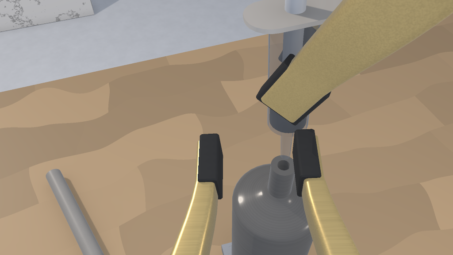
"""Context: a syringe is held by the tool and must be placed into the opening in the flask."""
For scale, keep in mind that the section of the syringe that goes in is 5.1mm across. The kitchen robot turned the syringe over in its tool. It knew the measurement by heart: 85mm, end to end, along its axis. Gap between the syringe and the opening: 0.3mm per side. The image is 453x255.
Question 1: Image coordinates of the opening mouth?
x=283, y=165
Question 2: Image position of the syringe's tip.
x=285, y=155
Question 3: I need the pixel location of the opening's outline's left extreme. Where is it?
x=277, y=164
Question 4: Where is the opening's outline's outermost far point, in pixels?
x=284, y=160
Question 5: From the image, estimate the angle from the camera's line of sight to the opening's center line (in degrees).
37.3°
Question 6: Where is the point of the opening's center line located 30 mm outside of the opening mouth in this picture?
x=291, y=119
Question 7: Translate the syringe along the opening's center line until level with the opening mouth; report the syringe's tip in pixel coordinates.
x=283, y=165
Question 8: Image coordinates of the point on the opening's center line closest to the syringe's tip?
x=285, y=155
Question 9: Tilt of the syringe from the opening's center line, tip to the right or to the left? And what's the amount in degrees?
Right, 4.0°
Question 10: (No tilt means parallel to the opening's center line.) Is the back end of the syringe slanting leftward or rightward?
It slants leftward.
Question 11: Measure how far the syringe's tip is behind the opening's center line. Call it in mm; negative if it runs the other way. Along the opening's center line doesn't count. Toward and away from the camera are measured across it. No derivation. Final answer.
0.0
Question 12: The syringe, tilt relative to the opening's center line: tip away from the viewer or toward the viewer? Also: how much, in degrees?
Toward, 0.7°
